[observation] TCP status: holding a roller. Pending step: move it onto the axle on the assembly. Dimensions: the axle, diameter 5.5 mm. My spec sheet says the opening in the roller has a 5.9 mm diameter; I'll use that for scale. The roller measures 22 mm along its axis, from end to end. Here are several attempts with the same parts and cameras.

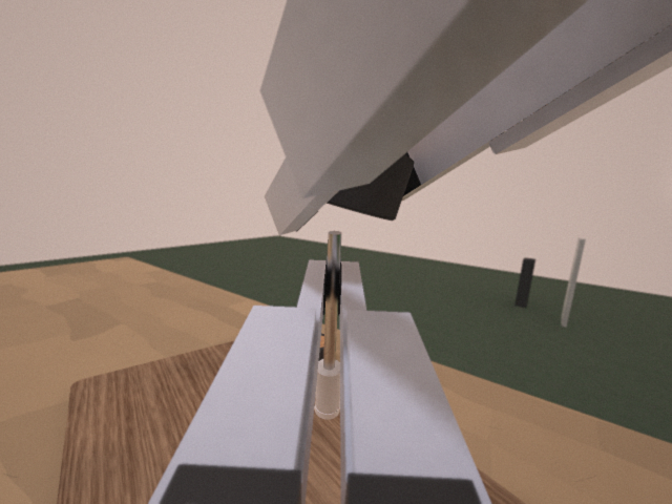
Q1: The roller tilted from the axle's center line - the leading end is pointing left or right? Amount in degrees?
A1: left, 14°

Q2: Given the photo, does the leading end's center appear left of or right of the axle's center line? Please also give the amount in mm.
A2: right, 1.6 mm

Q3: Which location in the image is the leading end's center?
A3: [340, 205]

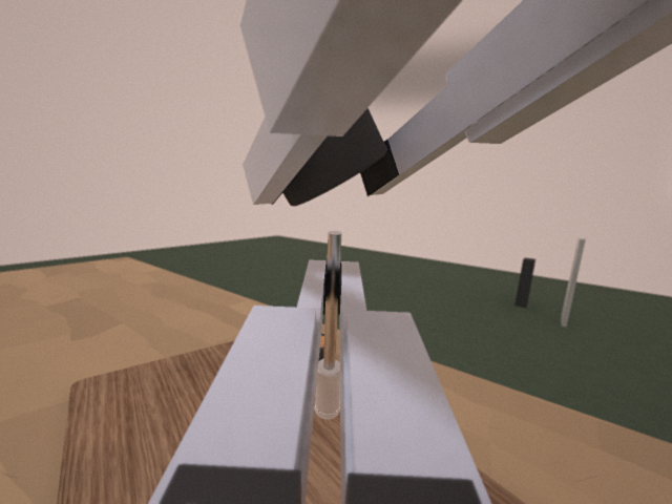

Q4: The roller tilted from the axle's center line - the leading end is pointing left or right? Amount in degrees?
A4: right, 31°

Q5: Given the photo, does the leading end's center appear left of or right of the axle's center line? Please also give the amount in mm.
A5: right, 0.2 mm

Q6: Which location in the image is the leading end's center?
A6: [337, 179]

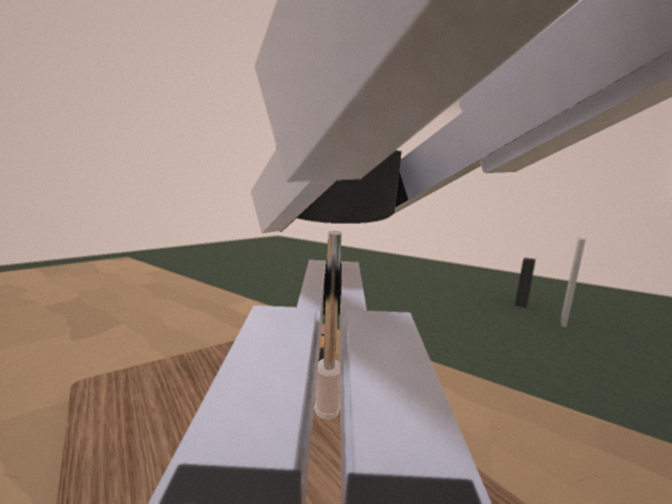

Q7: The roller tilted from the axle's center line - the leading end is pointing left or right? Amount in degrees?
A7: 0°

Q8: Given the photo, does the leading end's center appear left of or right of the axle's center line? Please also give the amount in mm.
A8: 0.0 mm

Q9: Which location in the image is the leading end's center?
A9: [336, 209]

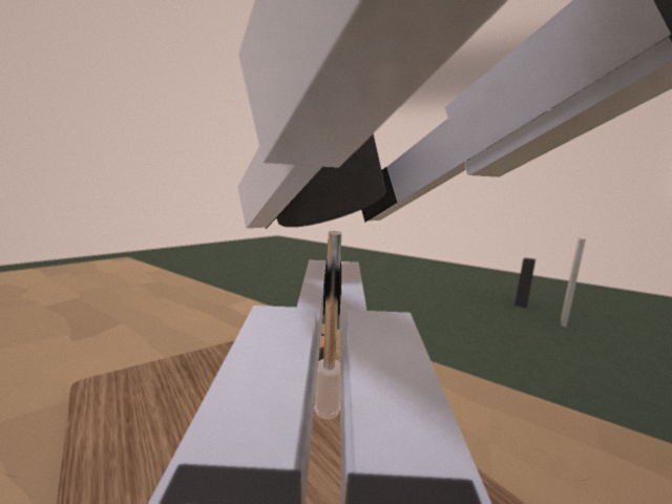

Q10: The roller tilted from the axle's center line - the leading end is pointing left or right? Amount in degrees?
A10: right, 18°

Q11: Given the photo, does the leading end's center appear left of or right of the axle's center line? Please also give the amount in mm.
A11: left, 1.8 mm

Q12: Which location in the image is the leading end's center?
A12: [331, 207]

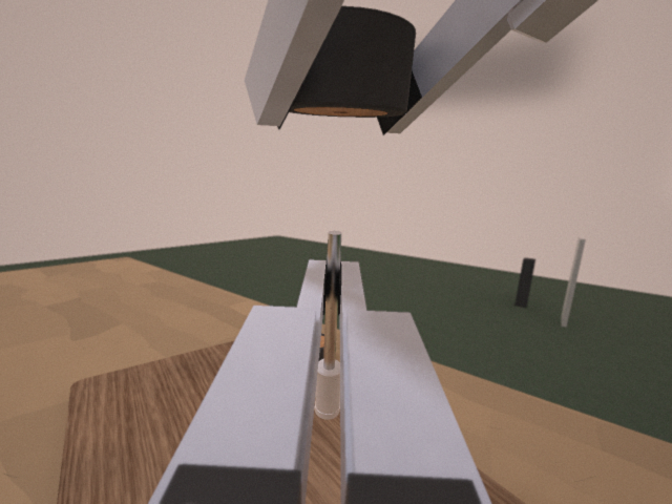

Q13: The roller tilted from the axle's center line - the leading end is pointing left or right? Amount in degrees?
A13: 0°

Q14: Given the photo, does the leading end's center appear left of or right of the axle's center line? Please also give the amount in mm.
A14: right, 0.2 mm

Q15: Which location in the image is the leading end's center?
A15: [340, 112]
